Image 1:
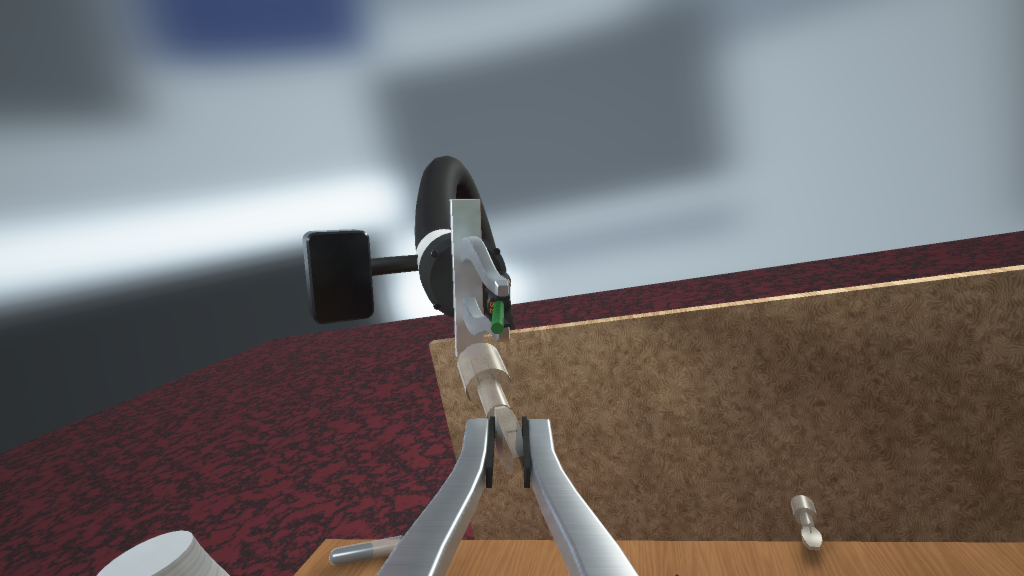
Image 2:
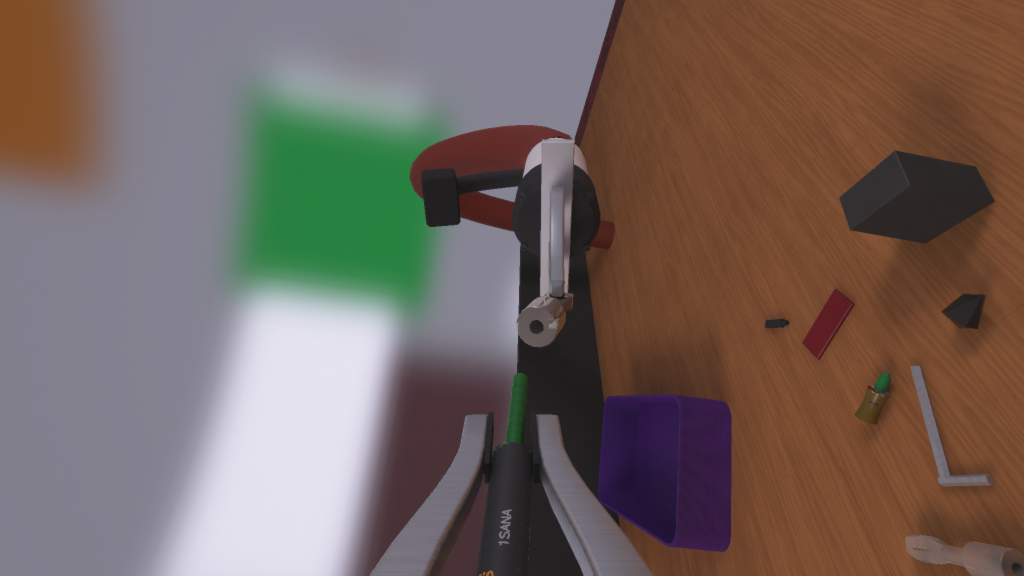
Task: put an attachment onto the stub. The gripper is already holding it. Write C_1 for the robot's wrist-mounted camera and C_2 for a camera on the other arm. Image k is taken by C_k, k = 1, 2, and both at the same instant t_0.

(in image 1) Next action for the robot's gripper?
Swing the attachment's rear end 17.5 deg left and 11.1 deg closer to the camera, pivoting on its leading end. Shift the attachment 5.9 mm right and 5.5 mm closer to the camera. Then guide it straight on.
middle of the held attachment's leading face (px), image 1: [478, 360]
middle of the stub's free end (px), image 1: [497, 328]
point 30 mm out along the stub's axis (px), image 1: [495, 356]
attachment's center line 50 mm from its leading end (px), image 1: [516, 461]
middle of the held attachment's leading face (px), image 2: [536, 327]
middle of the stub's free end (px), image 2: [520, 378]
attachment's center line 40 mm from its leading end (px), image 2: [558, 301]
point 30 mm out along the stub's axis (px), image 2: [525, 329]
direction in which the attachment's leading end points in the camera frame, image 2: [-0.30, 0.22, -0.93]
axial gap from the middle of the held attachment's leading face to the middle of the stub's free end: 22.2 mm
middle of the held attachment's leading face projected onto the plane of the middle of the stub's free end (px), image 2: [534, 364]
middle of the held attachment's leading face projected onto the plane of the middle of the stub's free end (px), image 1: [481, 339]
